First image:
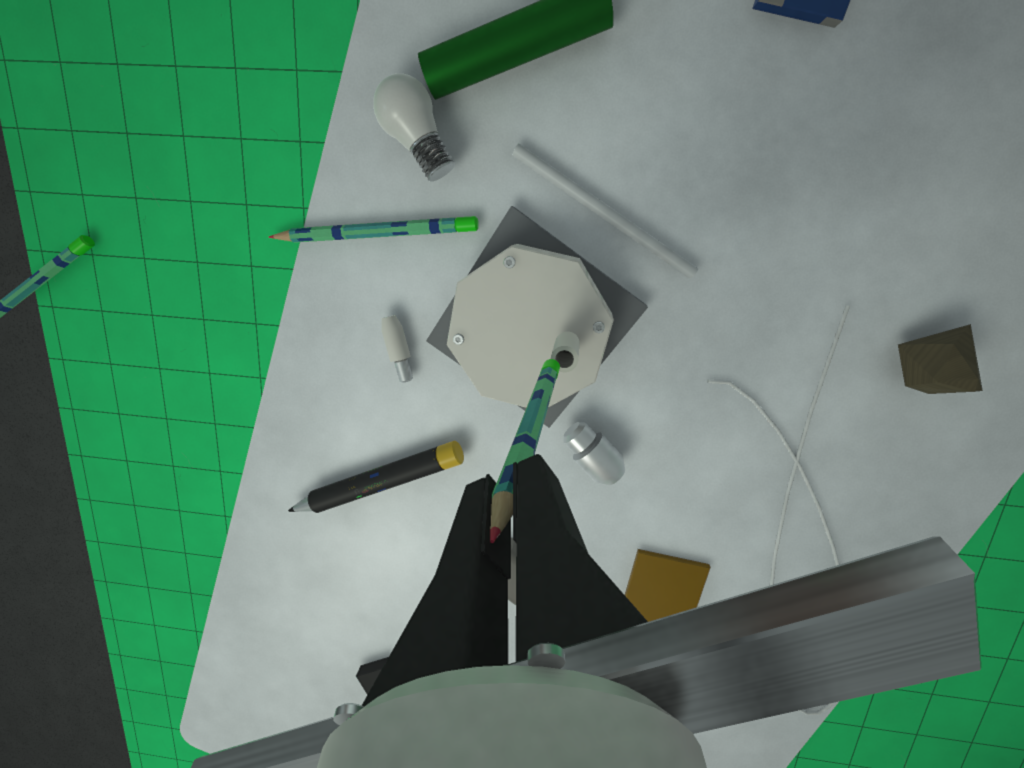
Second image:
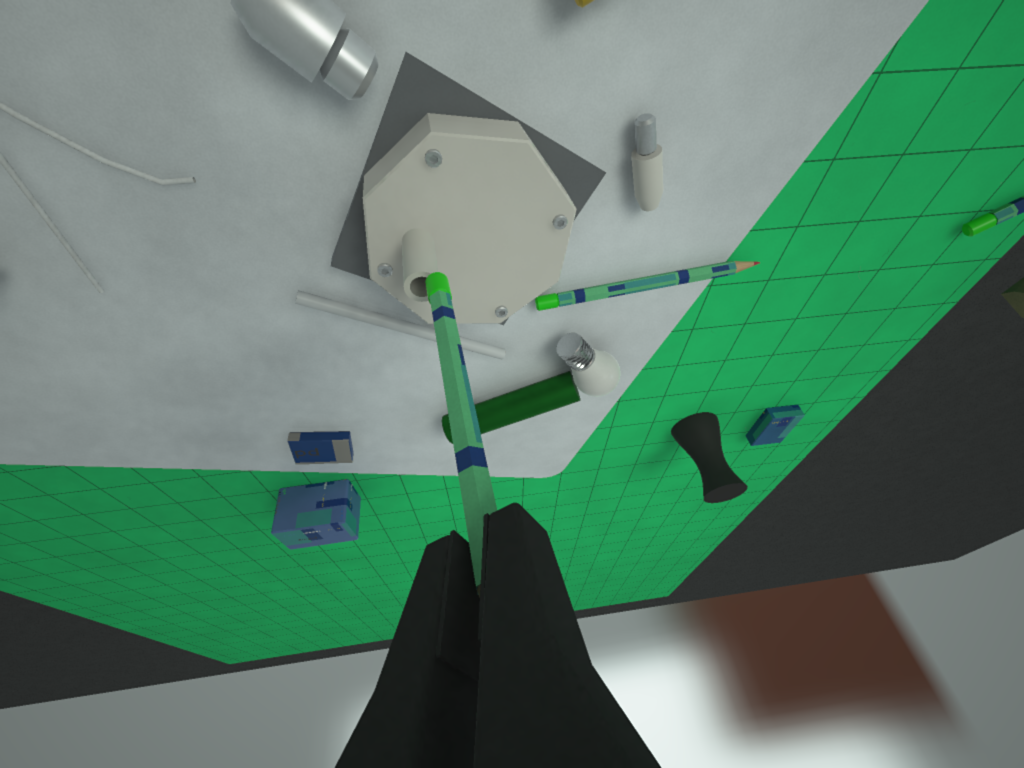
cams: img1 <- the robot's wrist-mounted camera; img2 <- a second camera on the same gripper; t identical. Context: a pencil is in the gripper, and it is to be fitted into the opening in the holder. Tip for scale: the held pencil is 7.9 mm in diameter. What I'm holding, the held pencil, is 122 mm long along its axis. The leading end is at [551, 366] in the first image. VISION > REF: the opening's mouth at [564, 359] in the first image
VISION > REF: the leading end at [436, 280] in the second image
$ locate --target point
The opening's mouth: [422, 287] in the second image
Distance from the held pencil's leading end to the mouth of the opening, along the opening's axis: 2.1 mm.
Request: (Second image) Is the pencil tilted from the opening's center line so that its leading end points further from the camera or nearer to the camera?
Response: Further

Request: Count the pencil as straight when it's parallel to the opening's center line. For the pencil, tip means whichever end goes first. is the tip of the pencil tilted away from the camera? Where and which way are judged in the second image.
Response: yes

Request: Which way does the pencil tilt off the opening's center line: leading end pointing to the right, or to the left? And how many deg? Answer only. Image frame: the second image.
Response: 1.7 degrees left

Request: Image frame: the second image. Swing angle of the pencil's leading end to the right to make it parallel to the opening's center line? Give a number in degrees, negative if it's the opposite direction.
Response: +1.7

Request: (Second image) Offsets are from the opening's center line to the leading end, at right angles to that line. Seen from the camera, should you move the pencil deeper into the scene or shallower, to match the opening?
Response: Deeper

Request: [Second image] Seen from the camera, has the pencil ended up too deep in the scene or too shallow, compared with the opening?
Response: Too shallow

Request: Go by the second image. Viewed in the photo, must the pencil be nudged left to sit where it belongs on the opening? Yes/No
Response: Yes

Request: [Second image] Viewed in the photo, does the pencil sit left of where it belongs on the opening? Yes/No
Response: No

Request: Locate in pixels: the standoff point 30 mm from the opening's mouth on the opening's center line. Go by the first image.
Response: [560, 379]

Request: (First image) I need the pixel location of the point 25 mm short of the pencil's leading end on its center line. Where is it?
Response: [545, 385]

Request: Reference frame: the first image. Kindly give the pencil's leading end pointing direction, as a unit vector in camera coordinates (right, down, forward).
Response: [0.19, -0.35, 0.92]

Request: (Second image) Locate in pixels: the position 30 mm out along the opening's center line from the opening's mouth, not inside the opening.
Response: [427, 342]

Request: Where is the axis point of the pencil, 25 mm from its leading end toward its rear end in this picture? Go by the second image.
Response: [444, 323]

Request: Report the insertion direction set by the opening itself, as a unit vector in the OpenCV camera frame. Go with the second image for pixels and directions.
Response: [-0.18, -0.72, 0.67]

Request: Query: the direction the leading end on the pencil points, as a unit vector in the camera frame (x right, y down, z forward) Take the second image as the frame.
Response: [-0.21, -0.69, 0.69]

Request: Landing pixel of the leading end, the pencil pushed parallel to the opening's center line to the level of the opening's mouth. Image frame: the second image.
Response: [436, 277]

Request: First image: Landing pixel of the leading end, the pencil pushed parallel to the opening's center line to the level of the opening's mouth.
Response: [551, 365]
